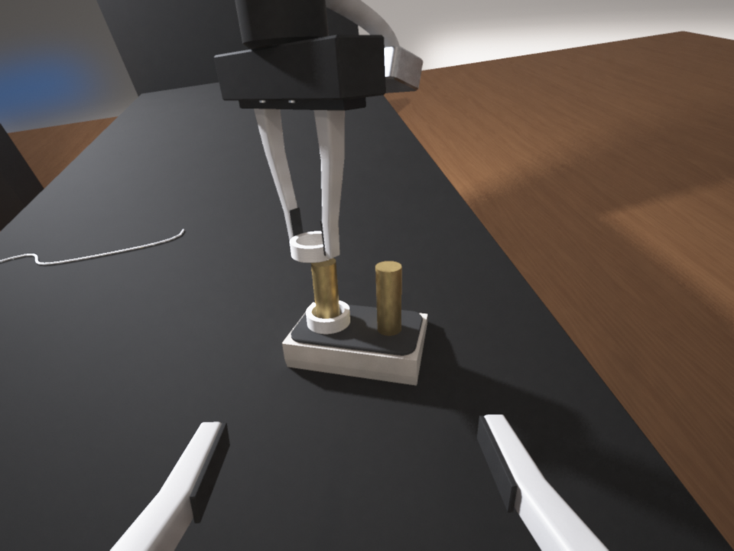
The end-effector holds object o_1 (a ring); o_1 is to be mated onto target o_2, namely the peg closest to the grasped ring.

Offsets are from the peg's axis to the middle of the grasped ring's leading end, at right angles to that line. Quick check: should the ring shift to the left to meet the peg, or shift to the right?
It should shift to the right.

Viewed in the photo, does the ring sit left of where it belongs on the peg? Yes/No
Yes

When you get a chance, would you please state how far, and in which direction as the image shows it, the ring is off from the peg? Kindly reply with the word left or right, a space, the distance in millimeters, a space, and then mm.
left 5.9 mm
